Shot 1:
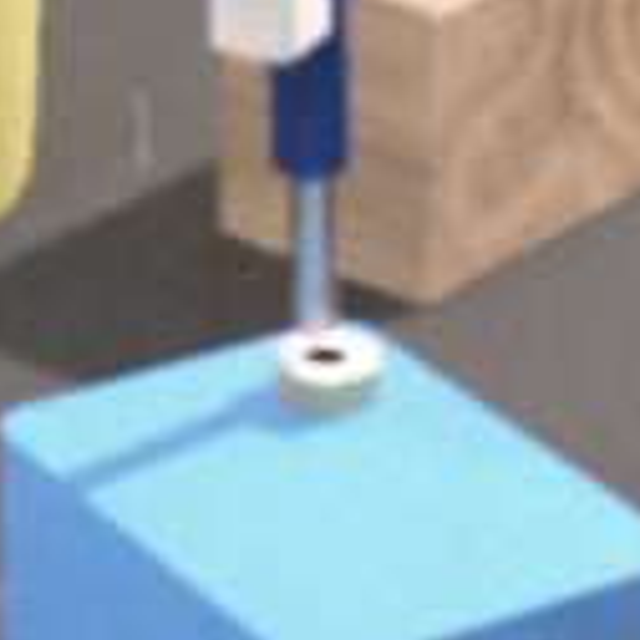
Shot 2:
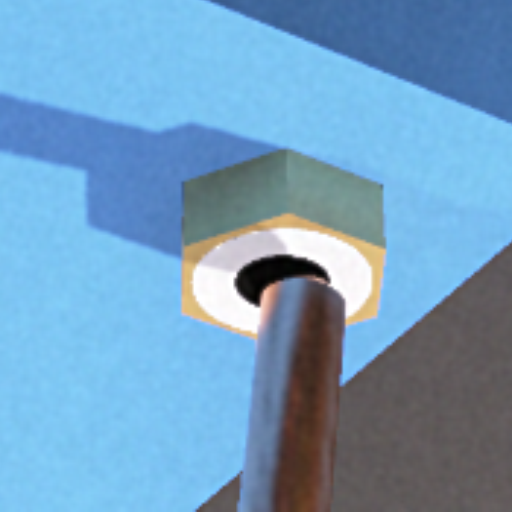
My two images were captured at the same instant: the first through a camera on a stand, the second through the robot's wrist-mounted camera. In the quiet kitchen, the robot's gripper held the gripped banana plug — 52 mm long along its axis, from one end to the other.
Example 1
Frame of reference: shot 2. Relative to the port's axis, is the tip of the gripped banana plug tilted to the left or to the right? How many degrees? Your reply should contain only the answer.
6° right
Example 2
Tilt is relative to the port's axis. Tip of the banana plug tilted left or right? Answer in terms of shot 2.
Right
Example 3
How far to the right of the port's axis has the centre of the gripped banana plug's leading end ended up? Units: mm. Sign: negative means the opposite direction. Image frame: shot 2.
+1.0
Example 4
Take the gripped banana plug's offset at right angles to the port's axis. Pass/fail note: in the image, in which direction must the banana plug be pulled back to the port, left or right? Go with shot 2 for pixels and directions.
Left
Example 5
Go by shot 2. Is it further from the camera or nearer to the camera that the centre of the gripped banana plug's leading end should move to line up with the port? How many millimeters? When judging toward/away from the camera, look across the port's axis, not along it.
1.5 mm further
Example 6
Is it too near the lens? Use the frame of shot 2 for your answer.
Yes
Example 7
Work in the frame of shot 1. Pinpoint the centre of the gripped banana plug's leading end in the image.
(315, 332)
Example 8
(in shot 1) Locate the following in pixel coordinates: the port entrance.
(326, 356)
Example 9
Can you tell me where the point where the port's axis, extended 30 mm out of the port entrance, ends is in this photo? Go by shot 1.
(334, 52)
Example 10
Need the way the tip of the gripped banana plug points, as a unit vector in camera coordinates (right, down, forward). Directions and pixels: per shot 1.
[0.03, 0.81, 0.59]
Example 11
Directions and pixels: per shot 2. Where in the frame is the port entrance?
(282, 282)
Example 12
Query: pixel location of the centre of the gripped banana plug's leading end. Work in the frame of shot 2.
(304, 292)
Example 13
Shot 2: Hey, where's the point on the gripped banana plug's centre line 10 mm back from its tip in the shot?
(287, 482)
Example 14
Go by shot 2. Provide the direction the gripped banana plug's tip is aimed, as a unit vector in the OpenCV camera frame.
[0.09, -0.70, 0.71]
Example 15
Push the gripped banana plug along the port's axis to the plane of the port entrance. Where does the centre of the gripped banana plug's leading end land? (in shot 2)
(303, 263)
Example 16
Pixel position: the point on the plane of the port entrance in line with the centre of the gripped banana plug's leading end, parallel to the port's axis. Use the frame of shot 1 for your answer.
(315, 348)
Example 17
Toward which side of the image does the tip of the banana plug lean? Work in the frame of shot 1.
Right
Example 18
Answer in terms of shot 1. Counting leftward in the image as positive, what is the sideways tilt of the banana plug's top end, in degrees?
3°
